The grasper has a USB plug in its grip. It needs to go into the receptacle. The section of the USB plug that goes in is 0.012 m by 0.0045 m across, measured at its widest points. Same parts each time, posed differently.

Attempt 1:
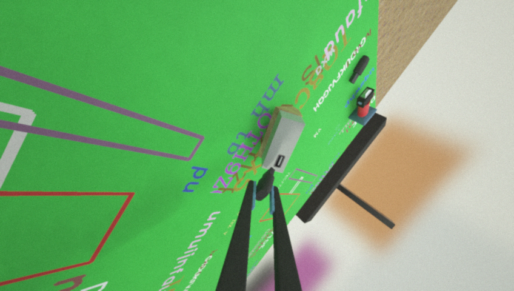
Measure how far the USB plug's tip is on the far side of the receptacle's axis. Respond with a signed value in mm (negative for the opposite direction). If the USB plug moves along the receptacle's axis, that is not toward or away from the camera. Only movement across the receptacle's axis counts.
4.4

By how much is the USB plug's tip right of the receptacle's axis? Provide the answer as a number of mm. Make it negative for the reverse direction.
-10.5

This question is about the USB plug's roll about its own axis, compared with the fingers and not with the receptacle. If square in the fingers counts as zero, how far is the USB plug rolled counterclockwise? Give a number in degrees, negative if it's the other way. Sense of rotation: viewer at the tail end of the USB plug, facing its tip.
-22

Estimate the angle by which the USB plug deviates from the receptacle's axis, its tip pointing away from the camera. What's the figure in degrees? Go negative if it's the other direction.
6

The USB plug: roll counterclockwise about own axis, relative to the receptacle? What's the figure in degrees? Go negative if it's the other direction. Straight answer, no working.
-22

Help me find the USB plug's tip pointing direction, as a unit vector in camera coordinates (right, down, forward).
[0.23, -0.41, 0.88]

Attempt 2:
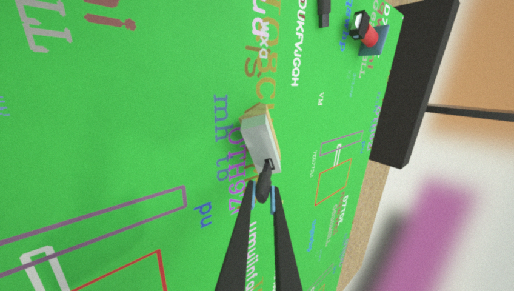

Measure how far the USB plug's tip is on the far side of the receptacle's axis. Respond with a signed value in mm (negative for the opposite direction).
0.6

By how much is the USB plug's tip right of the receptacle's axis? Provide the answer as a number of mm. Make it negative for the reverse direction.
-1.4

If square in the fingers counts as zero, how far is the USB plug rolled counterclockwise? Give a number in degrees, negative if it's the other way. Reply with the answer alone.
32

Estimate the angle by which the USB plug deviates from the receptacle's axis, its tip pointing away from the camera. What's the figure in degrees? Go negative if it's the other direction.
-3

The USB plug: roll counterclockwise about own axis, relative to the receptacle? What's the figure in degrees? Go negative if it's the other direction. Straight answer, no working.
-3

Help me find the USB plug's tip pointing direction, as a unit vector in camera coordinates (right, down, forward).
[0.23, -0.62, 0.75]

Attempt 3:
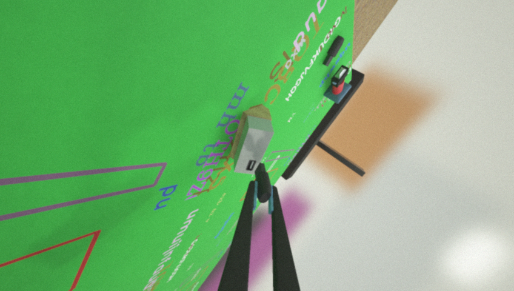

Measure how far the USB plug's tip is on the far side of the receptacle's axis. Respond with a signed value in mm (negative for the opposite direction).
-3.8

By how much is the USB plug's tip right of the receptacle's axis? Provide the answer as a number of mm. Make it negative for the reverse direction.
7.2

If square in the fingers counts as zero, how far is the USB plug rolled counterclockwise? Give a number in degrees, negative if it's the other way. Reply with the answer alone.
-6

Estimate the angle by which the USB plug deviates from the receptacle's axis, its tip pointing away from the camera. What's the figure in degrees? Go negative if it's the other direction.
4

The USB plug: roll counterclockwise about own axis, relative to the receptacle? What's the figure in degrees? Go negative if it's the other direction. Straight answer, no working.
-7

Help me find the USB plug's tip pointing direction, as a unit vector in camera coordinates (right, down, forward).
[-0.12, -0.61, 0.78]

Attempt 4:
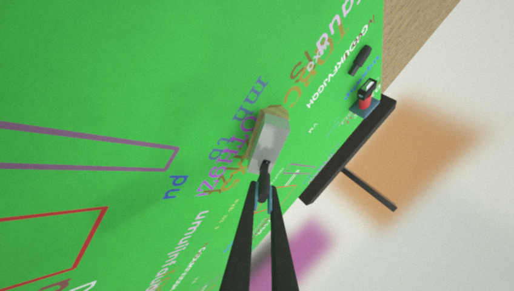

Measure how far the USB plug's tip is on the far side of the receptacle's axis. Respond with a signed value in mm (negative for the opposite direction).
1.7

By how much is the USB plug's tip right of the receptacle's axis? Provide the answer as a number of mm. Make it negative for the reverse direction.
-0.7

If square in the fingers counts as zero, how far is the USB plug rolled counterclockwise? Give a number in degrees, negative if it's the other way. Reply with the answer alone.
0

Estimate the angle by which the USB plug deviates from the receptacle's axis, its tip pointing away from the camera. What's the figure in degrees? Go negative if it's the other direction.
-2

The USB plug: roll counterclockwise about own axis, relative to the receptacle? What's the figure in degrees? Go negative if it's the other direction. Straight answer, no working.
0

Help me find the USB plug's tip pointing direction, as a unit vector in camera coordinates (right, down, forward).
[0.06, -0.60, 0.80]

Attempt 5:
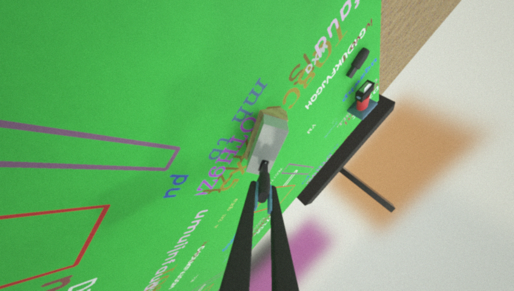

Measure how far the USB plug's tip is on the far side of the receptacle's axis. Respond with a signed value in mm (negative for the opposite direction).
0.0

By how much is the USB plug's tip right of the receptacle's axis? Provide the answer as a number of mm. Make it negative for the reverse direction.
0.0

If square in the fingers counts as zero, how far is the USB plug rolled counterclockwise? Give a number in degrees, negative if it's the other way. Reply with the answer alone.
0

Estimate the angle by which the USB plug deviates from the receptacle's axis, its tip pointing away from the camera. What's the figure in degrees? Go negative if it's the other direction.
0

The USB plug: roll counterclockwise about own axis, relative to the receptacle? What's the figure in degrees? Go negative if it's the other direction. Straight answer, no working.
0

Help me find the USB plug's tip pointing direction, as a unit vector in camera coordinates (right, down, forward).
[0.04, -0.58, 0.82]

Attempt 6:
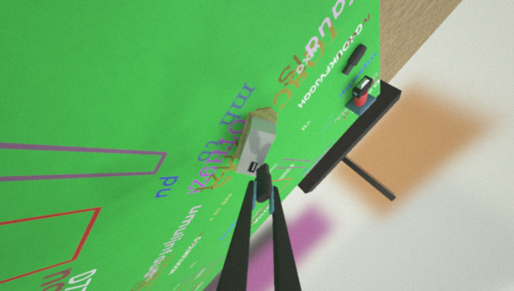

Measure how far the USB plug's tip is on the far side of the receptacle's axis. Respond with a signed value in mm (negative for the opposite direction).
-5.3

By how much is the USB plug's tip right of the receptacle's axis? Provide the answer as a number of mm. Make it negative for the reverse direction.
8.6

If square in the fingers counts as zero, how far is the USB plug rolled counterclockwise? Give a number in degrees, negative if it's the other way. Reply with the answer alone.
-26

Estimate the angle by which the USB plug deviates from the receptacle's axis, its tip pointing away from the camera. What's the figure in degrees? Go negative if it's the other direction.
0

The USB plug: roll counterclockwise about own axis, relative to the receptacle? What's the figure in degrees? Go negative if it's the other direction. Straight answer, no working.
-26

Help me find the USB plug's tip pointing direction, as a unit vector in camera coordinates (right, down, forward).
[0.00, -0.64, 0.77]

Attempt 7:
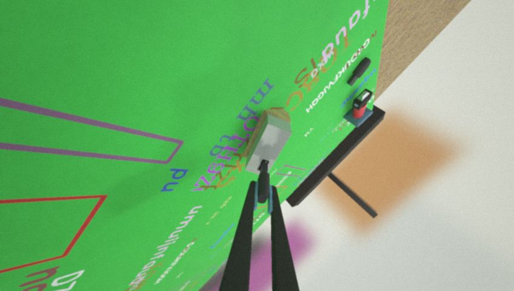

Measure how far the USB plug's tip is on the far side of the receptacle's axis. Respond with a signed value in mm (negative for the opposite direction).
-2.8

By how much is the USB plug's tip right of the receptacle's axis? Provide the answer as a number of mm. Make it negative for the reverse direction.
0.8

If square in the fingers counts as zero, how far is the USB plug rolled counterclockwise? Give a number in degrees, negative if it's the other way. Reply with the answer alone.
6

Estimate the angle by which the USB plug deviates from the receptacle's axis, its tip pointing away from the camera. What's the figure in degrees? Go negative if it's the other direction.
-7

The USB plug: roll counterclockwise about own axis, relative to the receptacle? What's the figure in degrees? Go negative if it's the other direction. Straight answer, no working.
11

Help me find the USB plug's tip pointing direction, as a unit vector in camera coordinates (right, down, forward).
[0.07, -0.67, 0.74]

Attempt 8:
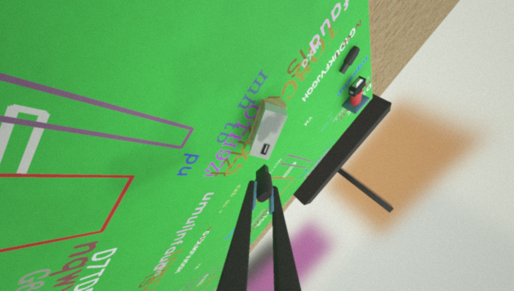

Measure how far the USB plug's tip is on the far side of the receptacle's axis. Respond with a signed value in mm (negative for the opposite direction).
1.1

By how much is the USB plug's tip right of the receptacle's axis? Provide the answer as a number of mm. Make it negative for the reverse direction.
-2.7

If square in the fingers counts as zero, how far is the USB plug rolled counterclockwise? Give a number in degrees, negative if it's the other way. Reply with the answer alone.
-25

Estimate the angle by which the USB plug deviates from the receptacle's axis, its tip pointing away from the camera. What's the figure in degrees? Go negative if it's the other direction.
1

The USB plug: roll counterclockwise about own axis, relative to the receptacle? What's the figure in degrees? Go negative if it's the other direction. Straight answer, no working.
-25

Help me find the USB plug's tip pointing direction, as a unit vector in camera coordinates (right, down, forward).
[-0.04, -0.54, 0.84]
